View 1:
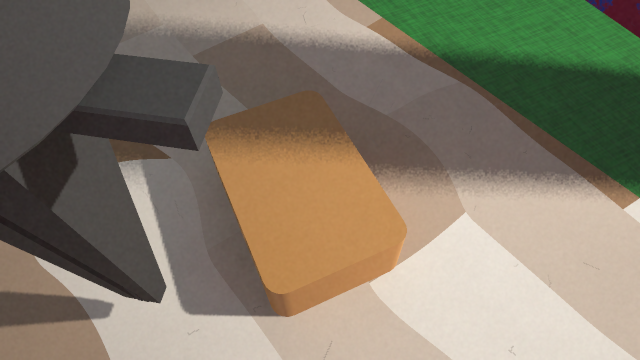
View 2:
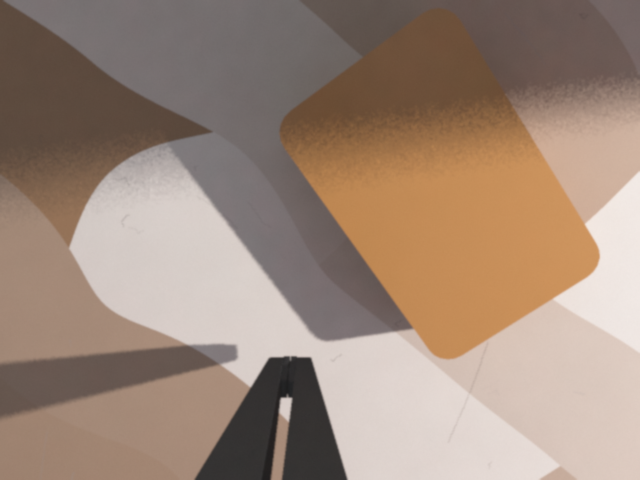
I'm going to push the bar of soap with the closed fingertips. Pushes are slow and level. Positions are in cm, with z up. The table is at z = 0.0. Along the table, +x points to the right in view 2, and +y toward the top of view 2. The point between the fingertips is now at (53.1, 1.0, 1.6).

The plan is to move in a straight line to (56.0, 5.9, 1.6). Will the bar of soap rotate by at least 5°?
Yes

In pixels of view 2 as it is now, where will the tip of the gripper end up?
(396, 197)

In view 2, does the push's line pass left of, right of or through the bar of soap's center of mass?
Left of it
